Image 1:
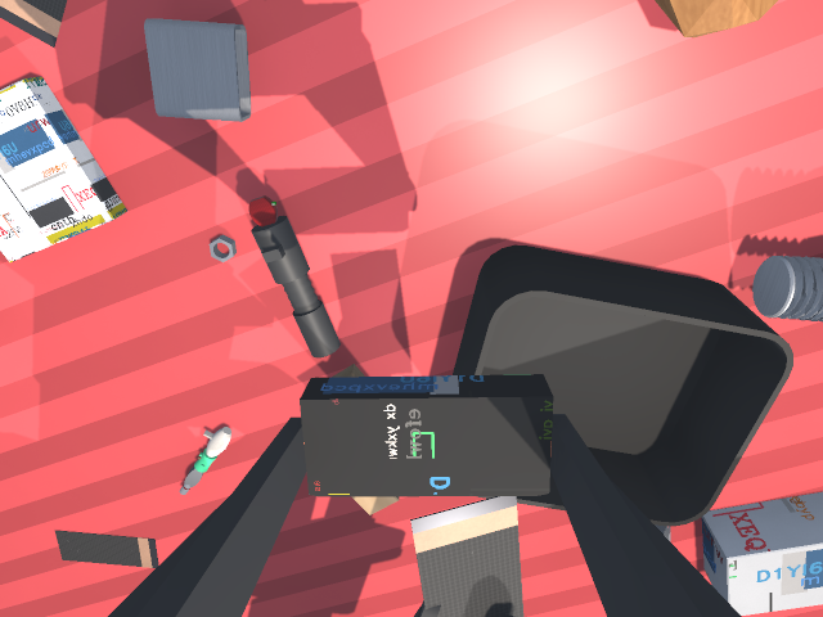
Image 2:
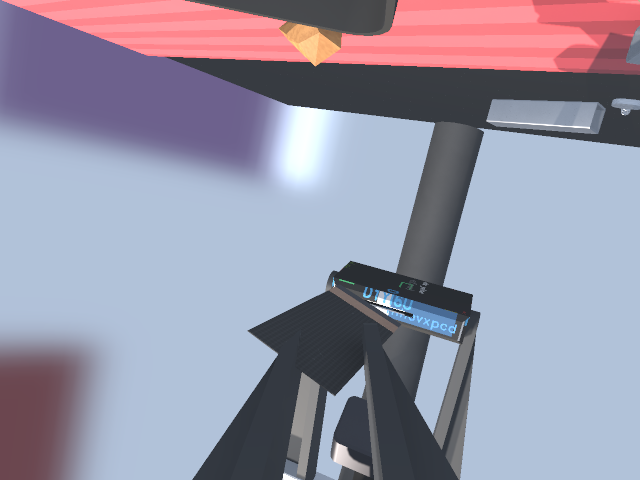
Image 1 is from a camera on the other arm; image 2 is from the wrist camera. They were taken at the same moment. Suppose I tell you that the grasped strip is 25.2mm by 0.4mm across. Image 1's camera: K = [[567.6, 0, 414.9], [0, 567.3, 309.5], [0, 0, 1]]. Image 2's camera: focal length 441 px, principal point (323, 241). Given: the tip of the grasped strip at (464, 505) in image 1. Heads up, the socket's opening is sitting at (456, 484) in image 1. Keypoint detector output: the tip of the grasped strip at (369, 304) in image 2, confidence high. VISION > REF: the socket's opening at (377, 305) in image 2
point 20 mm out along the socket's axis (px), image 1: (457, 560)
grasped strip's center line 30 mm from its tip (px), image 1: (474, 597)
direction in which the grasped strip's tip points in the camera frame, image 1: [-0.12, -0.91, -0.40]
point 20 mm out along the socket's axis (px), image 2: (362, 328)
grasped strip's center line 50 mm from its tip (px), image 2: (304, 351)
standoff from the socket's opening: 7.5 mm
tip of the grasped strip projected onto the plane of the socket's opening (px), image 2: (375, 296)
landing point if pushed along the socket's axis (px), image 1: (463, 476)
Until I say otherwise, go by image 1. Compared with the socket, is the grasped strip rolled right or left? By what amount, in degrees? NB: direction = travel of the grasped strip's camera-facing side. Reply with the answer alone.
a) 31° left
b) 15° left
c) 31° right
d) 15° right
d
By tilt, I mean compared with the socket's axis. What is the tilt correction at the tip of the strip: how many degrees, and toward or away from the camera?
7° away from the camera
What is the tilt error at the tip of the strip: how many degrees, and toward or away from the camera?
7° toward the camera
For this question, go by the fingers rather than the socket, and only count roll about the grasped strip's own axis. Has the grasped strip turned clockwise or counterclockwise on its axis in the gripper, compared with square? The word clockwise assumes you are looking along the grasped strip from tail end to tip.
clockwise
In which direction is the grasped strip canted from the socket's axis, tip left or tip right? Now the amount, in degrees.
left, 5°
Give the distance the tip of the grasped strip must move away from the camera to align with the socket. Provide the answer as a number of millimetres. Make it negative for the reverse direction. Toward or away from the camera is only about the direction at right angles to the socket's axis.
-3.1
